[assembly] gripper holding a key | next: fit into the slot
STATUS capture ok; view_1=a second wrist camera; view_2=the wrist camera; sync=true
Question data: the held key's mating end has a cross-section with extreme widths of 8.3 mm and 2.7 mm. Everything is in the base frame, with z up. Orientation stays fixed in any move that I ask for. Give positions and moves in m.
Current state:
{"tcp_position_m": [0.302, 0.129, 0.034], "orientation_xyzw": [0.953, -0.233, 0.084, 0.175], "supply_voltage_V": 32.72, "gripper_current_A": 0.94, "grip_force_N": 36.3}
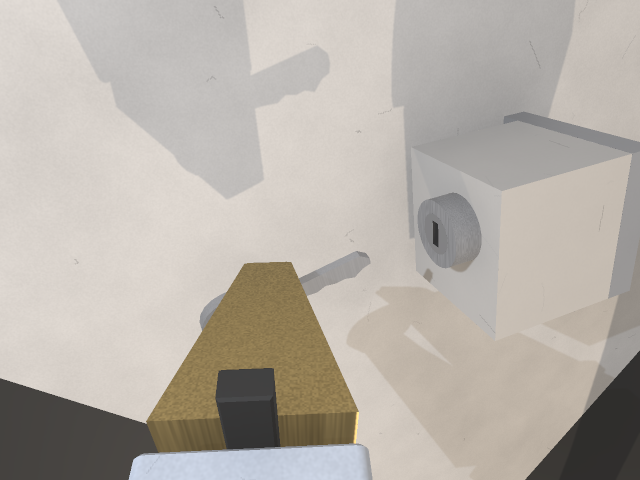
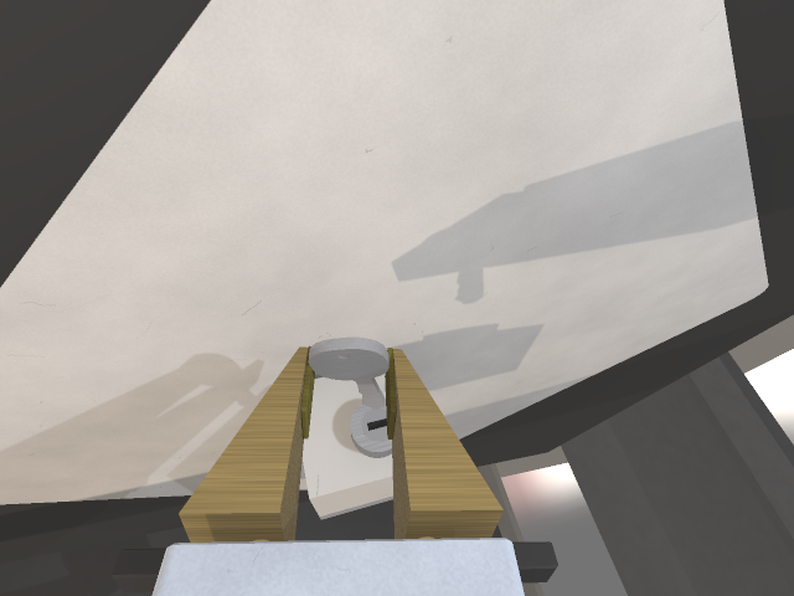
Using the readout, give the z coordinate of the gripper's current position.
0.034
